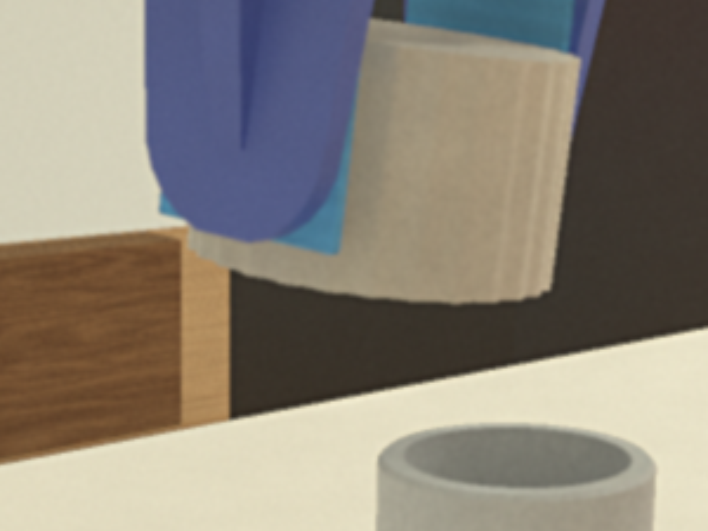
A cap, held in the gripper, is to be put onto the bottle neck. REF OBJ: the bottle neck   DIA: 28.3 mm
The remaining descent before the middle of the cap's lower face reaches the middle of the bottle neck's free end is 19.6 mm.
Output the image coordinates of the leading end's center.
(372, 262)

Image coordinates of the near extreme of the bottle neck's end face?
(522, 494)

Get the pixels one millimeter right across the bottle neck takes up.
9.9

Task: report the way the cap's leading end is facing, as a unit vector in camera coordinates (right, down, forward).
[-0.15, 0.97, 0.19]

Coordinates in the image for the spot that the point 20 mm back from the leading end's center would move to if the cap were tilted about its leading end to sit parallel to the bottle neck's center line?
(376, 57)

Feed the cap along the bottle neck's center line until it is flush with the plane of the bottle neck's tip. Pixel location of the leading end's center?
(369, 454)

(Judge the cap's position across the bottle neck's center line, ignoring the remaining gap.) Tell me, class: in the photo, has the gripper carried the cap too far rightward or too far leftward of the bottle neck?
It has carried it too far leftward.

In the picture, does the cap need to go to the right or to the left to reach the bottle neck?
It needs to go to the right.

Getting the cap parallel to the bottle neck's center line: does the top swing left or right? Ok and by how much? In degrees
left, 5°

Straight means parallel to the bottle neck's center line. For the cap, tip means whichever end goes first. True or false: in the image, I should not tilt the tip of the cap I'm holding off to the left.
True

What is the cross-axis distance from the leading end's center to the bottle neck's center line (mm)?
14.9 mm
